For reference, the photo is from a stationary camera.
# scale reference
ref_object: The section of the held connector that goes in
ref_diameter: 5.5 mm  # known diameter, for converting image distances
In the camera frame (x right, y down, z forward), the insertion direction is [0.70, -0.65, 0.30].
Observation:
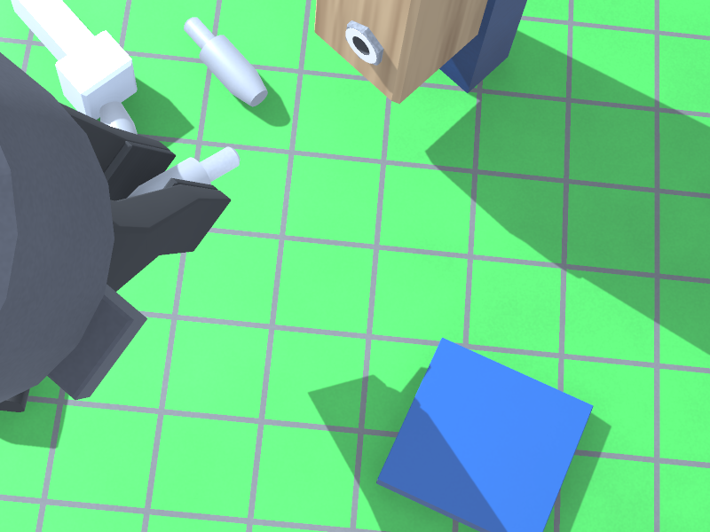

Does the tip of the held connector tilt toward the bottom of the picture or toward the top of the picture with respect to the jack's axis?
Down

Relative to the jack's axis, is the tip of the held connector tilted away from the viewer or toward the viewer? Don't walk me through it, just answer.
Away

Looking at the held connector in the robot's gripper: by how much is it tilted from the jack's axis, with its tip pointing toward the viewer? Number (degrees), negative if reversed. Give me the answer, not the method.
-7.1
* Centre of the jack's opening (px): [361, 45]
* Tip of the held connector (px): [235, 155]
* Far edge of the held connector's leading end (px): [232, 156]
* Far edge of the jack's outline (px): [357, 49]
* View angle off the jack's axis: 65.9 degrees
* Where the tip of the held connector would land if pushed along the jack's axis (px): [362, 45]
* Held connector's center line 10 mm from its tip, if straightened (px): [205, 180]
